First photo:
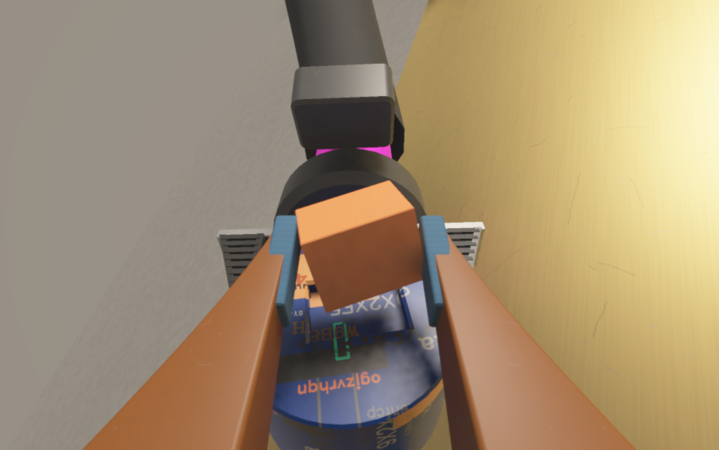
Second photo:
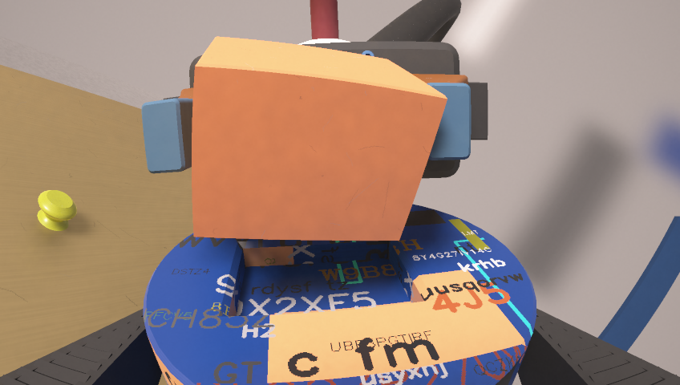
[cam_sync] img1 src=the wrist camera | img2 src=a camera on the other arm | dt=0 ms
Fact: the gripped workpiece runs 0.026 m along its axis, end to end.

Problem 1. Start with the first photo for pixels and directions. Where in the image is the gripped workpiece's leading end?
(368, 275)

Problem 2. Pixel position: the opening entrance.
(355, 303)

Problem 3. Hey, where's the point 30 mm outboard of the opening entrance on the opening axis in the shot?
(351, 243)

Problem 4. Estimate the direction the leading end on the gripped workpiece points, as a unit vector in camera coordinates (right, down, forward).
[0.24, 0.85, 0.47]

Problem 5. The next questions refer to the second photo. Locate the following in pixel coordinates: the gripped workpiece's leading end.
(292, 198)

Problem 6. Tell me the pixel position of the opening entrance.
(321, 268)

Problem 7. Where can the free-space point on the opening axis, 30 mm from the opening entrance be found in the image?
(317, 115)

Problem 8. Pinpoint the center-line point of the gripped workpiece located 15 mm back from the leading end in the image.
(305, 121)

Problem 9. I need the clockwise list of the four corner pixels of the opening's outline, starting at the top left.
(242, 243), (389, 235), (425, 296), (226, 311)

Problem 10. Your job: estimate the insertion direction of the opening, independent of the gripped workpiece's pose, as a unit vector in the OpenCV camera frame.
[0.00, 0.94, 0.33]

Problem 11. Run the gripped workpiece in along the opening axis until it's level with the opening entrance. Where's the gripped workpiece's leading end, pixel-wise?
(296, 268)

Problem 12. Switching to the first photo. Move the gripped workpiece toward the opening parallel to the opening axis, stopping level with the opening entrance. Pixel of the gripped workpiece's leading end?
(369, 302)

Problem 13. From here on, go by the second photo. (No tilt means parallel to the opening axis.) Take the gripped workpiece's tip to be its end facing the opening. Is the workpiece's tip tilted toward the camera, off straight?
No.

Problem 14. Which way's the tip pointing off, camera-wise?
Away from the camera.

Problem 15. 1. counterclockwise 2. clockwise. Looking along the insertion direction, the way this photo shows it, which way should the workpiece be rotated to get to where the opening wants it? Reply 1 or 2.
2

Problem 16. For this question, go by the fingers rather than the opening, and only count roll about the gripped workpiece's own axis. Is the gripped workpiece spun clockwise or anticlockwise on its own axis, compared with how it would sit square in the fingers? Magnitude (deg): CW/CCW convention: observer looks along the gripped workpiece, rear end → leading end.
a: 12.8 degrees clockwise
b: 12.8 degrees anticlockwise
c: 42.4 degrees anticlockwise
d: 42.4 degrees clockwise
b

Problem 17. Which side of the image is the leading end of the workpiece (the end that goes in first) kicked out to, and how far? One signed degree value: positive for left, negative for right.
10.4°

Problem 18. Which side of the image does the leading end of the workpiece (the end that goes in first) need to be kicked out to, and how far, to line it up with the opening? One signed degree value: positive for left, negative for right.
-10.4°

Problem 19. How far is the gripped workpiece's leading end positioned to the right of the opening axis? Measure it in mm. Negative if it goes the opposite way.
-5

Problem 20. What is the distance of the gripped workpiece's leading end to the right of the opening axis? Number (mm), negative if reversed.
-5

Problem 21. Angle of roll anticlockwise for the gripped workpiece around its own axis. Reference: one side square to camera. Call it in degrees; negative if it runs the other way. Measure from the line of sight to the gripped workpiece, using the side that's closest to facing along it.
11.5

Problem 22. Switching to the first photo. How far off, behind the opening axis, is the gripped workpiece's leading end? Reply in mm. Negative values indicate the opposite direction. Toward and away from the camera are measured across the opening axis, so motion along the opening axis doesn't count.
0
